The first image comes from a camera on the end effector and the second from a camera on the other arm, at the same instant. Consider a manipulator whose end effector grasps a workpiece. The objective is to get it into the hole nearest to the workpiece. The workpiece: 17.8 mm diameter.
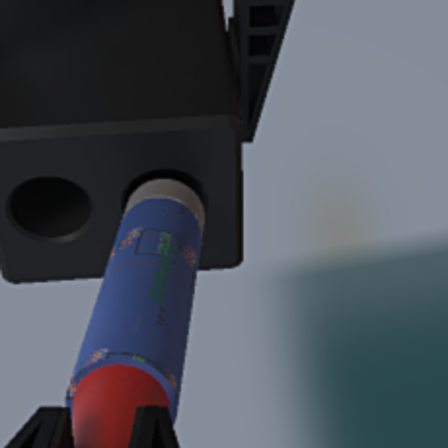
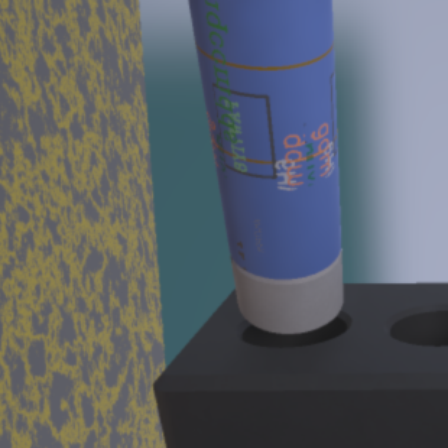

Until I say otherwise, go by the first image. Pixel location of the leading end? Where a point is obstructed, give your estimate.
(165, 214)

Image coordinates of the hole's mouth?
(164, 203)

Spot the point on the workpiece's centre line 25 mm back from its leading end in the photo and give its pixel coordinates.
(155, 259)

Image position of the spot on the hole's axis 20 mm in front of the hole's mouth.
(169, 263)

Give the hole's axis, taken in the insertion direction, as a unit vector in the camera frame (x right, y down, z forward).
[-0.10, -0.74, 0.67]

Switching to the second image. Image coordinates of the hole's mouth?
(294, 325)

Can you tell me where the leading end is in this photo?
(291, 303)

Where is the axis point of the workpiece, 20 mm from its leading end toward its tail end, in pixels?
(282, 205)

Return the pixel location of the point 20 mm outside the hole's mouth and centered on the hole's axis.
(280, 212)

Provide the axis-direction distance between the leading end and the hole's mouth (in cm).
0.41

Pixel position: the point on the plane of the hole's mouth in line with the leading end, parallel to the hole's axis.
(294, 325)

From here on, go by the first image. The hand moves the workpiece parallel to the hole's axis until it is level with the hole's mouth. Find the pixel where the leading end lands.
(164, 202)

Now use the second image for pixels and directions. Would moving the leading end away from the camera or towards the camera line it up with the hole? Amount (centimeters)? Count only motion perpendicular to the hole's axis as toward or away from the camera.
0.00 cm

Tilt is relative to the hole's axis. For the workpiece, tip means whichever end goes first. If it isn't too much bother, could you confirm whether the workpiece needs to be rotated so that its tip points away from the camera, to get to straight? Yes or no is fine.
No

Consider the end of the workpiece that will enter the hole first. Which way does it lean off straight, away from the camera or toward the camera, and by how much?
Away from the camera, 21°

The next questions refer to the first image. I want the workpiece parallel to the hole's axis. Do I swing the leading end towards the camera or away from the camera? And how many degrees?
20° towards

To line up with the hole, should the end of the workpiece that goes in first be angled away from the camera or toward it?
toward
